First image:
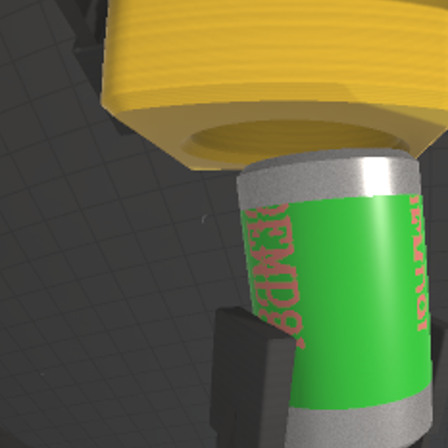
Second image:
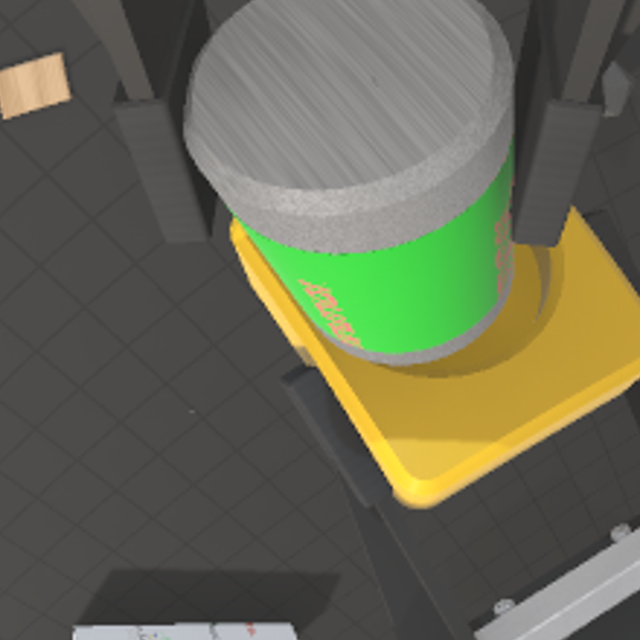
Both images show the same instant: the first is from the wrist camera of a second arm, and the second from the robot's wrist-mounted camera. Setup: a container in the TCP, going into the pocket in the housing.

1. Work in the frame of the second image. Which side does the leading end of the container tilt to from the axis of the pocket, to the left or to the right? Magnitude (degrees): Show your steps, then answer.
Leading end at (406, 269)
50 mm back along its center line: (351, 106)
If it were straight, that would be at (417, 105)
The difference has a component of 65.9 px to the left
At about 9.06 px/mm, that's 65.9 / 9.06 = 7.3 mm
Its rear end leans asin(7.3 / 50) = 8° that way, so its leading end points to the right
=> right, 8 deg
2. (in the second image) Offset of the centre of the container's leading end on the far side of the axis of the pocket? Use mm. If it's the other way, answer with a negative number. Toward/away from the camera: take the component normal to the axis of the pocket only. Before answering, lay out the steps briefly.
The second image: leading end at (406, 269), pocket at (434, 256)
The first image: leading end at (326, 159), pocket at (294, 147)
Let g be the gap along the axis, d the offset away from the second image's camera, and s the offset to the right in the second image
s ≈ -4.5 mm
In the second image it looks -3.0 mm out along the axis: 0.41 g + 0.91 d + 0.03 s = -3.0
In the first image it looks 2.2 mm out along the axis: 0.98 g + 0.17 d - 0.12 s = 2.2
Solving: g = 2.4 mm, d = -4.2 mm
=> -4.2
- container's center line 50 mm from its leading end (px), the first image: (348, 395)
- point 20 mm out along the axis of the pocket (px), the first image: (293, 244)
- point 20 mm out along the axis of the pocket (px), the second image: (442, 204)
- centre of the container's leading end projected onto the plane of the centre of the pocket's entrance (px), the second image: (405, 275)
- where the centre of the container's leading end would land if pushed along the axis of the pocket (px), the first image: (326, 147)
